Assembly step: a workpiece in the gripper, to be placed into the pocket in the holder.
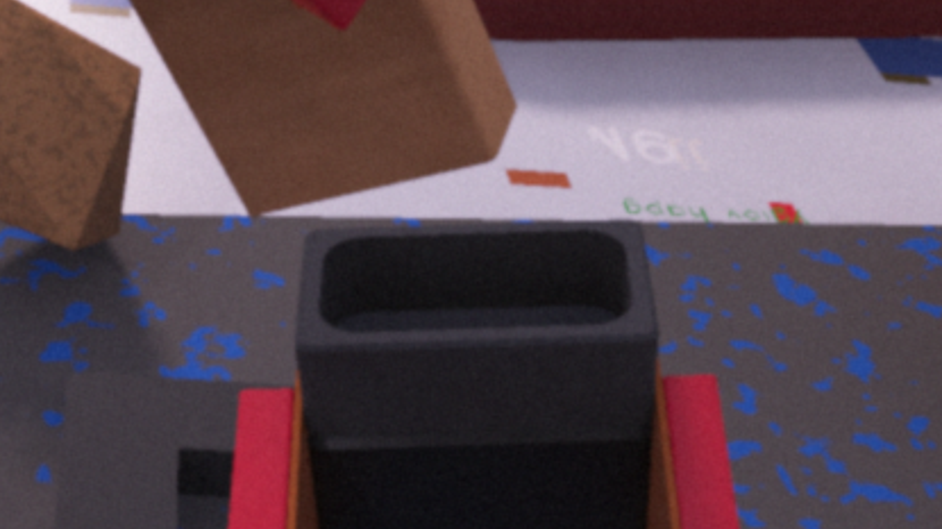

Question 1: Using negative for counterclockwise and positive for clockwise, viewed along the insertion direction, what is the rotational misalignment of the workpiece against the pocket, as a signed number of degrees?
+14°
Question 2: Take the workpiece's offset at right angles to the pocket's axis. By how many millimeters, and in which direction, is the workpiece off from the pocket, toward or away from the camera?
8 mm toward the camera
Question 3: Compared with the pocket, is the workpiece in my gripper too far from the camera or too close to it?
It's too close to the camera.
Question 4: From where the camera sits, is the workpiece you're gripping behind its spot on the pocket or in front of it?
In front
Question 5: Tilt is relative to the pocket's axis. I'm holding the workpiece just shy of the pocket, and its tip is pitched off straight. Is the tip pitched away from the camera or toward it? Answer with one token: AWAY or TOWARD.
TOWARD
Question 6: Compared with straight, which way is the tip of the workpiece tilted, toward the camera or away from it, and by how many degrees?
Toward the camera, 5°
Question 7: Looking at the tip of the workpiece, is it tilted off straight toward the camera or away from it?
Toward
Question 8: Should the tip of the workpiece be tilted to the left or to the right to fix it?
The tip should be tilted to the left.
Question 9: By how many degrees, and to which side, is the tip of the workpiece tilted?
20° to the right
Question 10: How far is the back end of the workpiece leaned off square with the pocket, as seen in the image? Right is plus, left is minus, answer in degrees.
-20°
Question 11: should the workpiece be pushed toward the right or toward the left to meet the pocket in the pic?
toward the right
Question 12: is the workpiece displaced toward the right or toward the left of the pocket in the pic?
toward the left
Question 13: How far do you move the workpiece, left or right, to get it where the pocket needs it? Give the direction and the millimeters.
6 mm right
